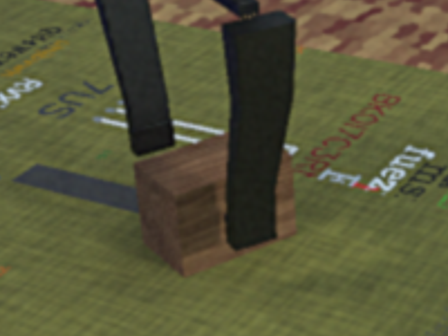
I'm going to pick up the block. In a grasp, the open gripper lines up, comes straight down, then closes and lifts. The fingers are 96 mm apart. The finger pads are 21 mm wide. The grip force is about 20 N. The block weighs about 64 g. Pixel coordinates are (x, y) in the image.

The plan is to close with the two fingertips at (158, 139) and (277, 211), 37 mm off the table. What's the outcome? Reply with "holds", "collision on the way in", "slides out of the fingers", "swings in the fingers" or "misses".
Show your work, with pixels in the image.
Way in: clear.
The fingers overlap it by 7 mm from their tips.
Width at the pads: 40 mm
Once gripped, the pads press on it head-on.
Weight: about 64 g
Center of mass: (216, 199), 1 mm horizontally from the middle of where it's gripped
The pads can hold that.
Answer: holds
